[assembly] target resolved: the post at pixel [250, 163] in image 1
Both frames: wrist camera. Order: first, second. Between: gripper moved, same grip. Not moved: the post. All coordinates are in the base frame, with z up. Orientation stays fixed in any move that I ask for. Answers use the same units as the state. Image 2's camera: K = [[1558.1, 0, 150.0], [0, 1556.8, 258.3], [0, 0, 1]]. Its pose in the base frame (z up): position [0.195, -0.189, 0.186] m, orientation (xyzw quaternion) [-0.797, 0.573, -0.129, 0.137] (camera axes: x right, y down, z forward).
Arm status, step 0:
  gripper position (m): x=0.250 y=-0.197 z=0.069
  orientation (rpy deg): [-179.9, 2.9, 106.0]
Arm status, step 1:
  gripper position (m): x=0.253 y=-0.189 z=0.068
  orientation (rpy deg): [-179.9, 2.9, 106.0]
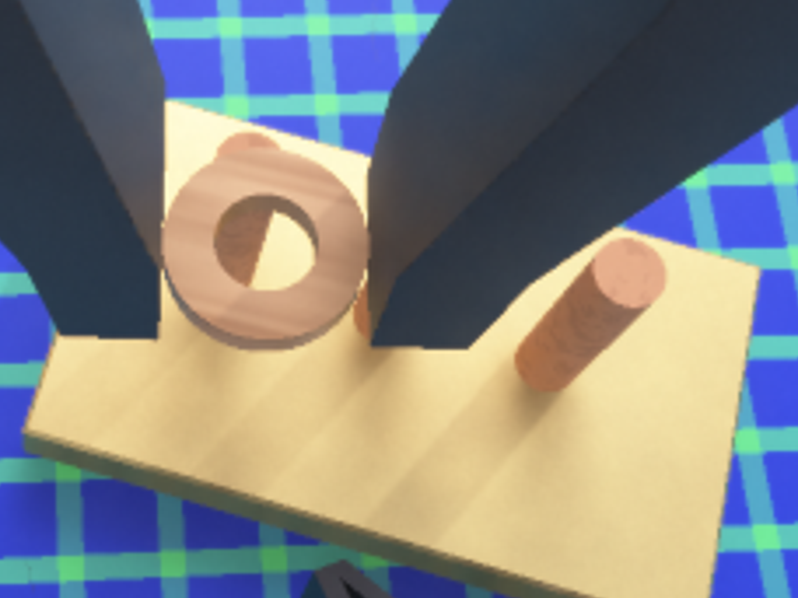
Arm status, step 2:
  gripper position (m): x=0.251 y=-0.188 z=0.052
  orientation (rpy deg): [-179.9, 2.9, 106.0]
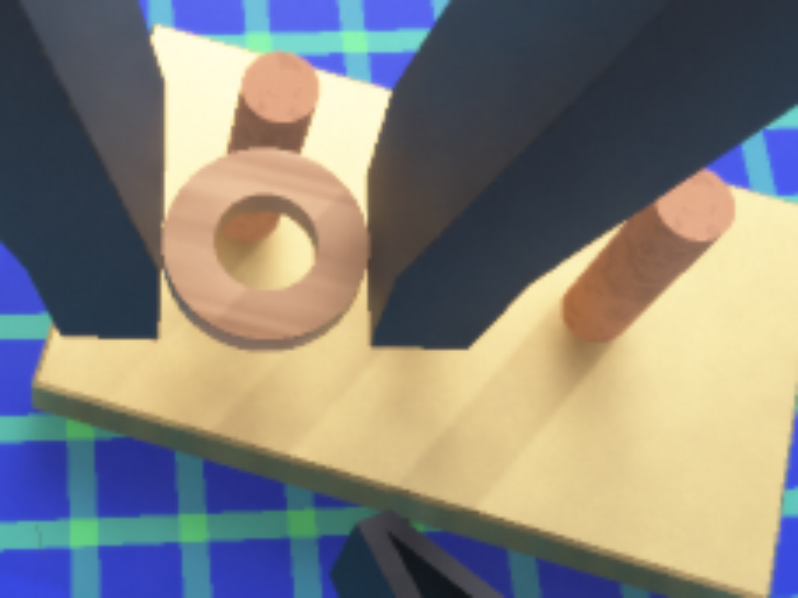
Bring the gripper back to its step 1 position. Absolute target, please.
x=0.253 y=-0.189 z=0.068

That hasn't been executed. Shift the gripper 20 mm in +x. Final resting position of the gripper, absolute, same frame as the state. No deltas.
x=0.271 y=-0.188 z=0.052
